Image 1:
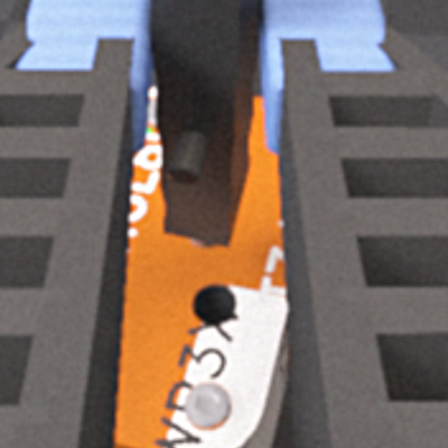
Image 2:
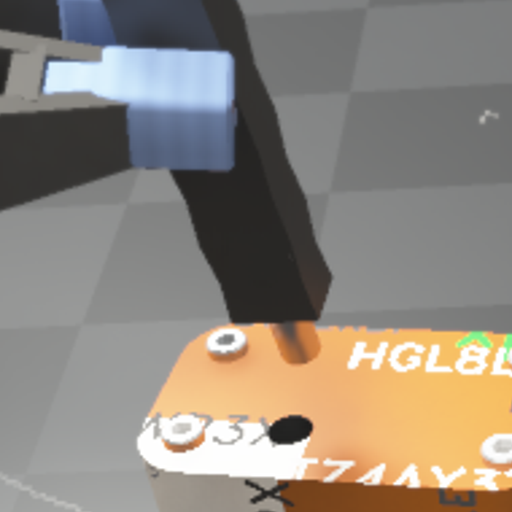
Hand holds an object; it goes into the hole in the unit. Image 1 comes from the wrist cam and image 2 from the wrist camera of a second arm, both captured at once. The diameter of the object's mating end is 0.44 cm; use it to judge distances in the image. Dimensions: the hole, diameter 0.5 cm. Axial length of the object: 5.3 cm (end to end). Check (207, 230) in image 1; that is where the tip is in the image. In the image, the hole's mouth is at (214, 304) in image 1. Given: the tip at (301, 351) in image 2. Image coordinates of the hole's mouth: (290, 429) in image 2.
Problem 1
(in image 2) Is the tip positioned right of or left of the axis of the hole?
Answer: Right
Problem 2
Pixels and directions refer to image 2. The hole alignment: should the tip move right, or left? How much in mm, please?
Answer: 3 mm left
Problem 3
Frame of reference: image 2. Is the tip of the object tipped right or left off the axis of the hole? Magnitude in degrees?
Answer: 7° right
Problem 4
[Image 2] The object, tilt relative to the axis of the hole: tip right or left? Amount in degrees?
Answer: 7° right
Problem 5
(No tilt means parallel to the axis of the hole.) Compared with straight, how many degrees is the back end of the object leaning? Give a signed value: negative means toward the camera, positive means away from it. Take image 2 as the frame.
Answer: -4°
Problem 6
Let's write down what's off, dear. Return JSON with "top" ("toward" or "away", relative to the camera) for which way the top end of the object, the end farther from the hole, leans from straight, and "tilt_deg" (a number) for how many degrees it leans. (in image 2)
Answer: {"top": "toward", "tilt_deg": 4}
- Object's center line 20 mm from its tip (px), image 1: (208, 130)
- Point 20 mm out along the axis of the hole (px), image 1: (199, 203)
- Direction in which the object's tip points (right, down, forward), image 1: [-0.03, 0.60, 0.80]
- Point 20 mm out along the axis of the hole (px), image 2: (256, 279)
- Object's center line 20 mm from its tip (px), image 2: (244, 200)
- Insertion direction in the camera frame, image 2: [0.07, 0.72, 0.69]
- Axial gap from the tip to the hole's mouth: 10 mm
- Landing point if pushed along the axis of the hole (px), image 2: (317, 426)
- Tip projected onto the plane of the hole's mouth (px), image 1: (214, 279)
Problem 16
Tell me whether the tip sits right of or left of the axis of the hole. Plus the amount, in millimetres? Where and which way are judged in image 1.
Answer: 0 mm
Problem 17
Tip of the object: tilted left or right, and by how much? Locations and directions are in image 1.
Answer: Left by 4°
